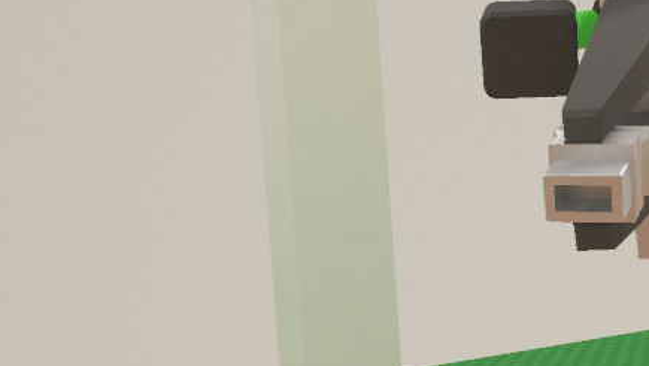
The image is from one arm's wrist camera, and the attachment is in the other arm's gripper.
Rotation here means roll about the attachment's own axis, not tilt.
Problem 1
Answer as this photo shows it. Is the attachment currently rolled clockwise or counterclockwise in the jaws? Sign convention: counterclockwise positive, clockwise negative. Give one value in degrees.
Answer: -3

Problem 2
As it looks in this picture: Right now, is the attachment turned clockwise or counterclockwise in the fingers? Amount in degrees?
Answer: 3 deg clockwise
